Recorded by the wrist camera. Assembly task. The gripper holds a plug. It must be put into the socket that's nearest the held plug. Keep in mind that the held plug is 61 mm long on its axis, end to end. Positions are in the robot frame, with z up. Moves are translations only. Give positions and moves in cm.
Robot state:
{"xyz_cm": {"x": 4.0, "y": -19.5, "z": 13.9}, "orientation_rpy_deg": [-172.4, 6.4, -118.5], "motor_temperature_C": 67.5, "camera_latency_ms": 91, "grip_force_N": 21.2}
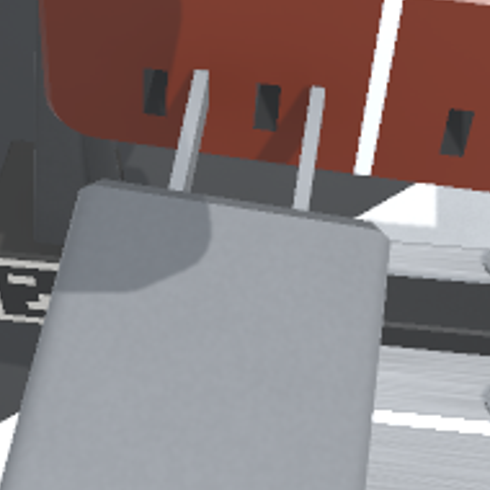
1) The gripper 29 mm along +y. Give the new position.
{"x": 4.0, "y": -16.6, "z": 13.9}
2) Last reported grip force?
21.2 N
